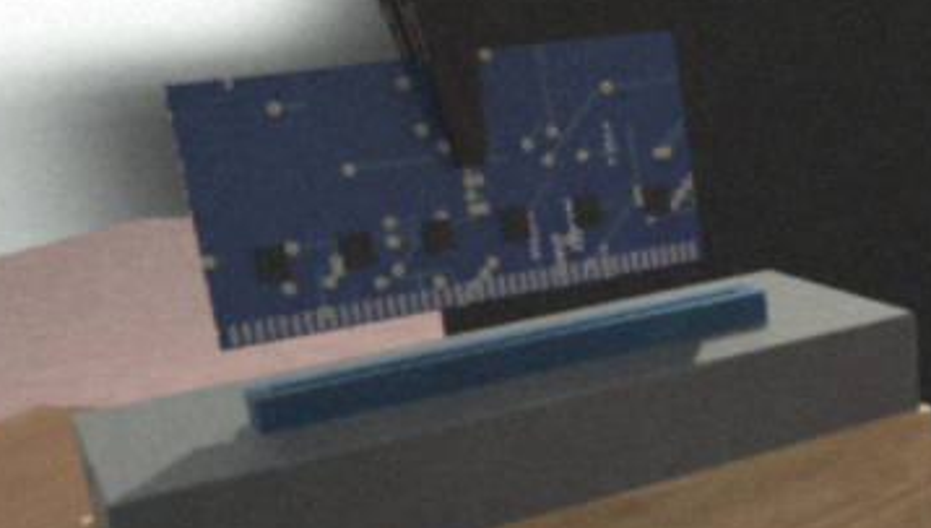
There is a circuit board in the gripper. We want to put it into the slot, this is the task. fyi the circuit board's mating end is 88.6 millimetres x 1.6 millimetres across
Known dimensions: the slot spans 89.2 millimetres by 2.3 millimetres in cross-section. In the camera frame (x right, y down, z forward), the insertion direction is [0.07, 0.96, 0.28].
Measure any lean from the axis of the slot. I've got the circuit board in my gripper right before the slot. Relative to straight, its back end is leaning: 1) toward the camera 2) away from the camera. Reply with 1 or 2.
2
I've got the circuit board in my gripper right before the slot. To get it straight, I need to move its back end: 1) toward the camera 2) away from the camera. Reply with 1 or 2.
1
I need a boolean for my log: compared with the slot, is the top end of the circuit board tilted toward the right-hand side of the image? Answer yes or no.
no
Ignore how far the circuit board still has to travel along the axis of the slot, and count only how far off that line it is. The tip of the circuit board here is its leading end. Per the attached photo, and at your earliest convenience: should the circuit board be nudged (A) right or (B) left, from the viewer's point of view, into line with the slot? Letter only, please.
A
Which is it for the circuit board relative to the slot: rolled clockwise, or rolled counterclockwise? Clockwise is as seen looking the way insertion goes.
clockwise
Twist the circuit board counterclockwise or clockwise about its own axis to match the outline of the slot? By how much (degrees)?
3.4° counterclockwise
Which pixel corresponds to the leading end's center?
(480, 301)
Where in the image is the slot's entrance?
(525, 335)
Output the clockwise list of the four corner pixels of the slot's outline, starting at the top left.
(279, 386), (727, 291), (733, 292), (282, 389)
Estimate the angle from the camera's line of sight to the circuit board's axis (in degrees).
82.2
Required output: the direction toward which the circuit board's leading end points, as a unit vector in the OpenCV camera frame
[0.12, 0.97, 0.21]
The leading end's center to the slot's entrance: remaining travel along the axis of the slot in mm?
6.9 mm
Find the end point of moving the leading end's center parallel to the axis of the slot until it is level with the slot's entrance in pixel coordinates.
(485, 338)
